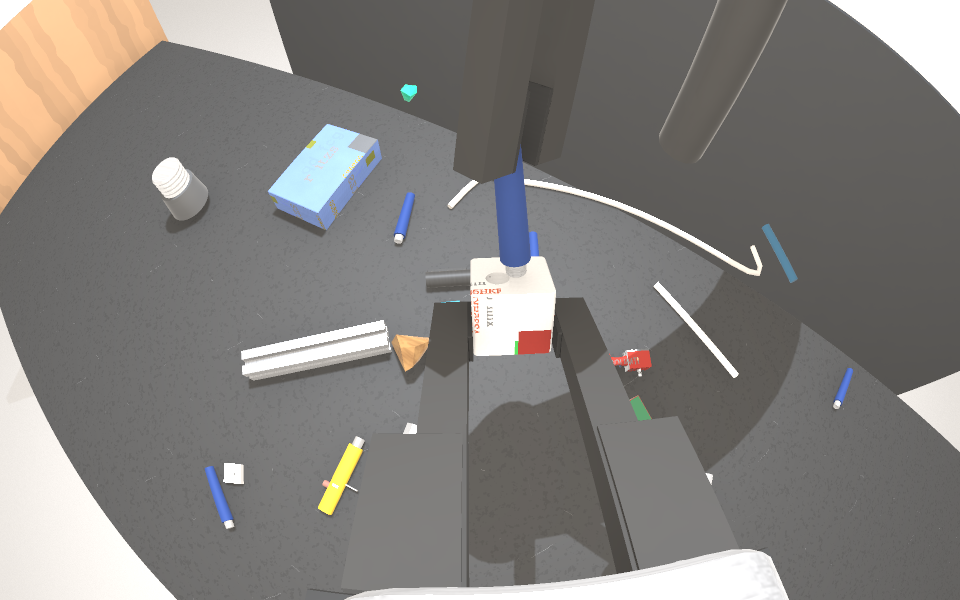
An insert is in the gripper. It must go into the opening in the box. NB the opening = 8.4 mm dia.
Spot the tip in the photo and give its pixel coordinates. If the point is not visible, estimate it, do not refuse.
[516, 271]
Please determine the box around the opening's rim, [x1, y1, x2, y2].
[485, 272, 509, 284]
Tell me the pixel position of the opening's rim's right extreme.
[509, 278]
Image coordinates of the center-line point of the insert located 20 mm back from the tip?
[512, 222]
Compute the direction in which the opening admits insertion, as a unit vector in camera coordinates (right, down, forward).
[0.03, 0.84, 0.55]
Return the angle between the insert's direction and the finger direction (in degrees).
13.6
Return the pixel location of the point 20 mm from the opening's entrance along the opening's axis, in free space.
[497, 225]
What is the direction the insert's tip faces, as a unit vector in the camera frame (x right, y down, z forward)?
[0.11, 0.76, 0.64]
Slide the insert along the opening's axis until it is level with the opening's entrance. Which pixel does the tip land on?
[516, 276]
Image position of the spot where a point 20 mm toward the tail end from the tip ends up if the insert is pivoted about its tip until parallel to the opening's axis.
[517, 219]
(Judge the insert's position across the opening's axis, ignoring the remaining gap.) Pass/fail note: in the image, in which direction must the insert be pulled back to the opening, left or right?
Left
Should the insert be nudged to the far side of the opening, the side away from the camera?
No
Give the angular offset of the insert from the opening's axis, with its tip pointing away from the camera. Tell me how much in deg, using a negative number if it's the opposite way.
7.0
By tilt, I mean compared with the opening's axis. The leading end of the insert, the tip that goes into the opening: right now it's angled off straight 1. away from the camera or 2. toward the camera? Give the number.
1
